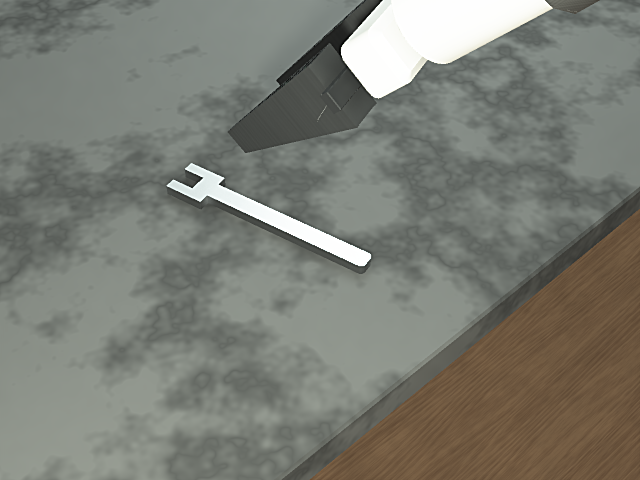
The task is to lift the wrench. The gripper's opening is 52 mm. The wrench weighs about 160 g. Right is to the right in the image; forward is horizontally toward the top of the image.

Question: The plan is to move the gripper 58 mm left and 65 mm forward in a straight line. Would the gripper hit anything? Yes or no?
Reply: No
